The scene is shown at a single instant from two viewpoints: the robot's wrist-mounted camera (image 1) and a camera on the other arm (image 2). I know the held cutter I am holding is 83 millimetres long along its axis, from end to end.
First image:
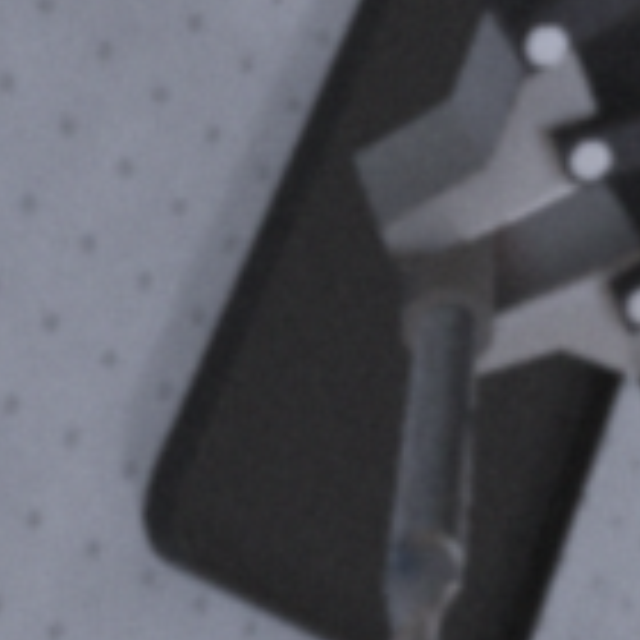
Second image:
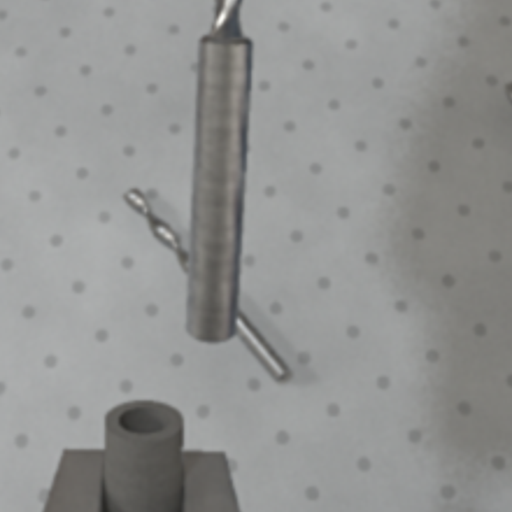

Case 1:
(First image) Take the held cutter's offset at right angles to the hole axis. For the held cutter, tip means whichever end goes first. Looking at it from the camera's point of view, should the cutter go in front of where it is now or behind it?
behind
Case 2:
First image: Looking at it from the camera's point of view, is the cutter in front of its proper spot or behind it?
front
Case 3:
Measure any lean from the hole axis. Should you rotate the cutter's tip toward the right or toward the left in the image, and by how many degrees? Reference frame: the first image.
Toward the left, 2.3°
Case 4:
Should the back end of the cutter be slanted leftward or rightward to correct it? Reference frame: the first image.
It should be slanted rightward.
